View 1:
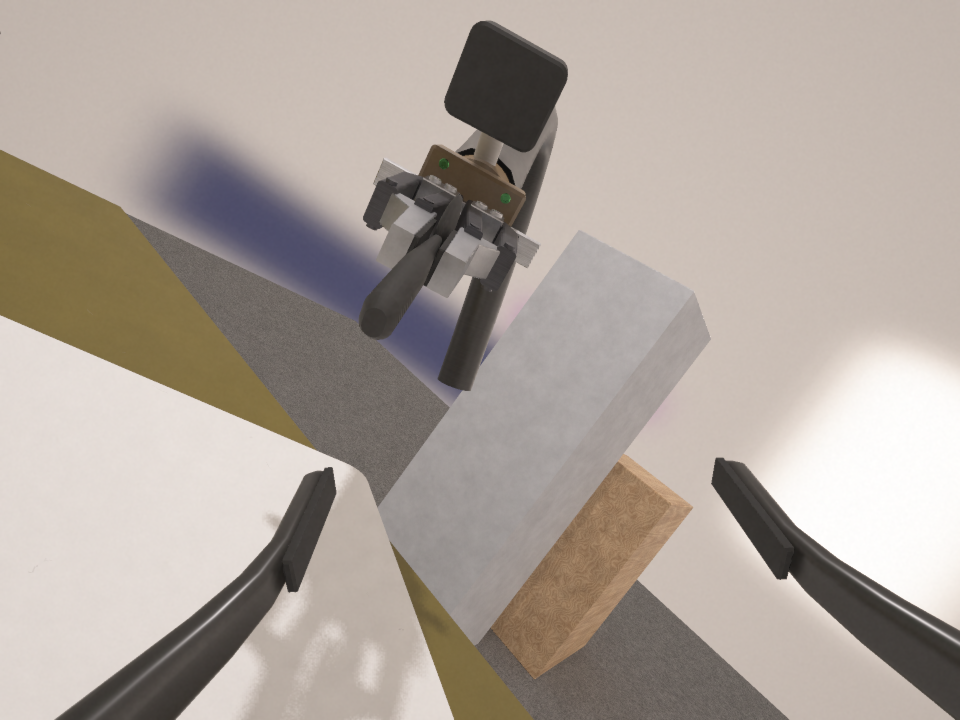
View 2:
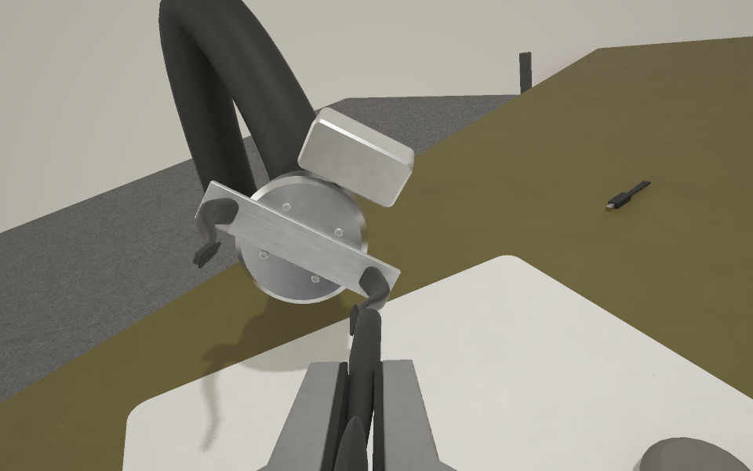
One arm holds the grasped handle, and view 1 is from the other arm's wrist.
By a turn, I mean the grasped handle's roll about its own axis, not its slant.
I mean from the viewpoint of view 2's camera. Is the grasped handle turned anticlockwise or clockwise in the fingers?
clockwise
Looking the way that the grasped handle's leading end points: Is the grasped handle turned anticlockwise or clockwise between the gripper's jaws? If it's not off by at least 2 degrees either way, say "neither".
clockwise
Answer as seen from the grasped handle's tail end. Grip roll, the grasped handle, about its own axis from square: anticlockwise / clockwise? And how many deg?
5 degrees clockwise
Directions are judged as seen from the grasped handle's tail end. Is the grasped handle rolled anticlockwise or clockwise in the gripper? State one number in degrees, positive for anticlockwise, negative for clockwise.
-5
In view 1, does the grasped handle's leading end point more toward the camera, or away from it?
toward
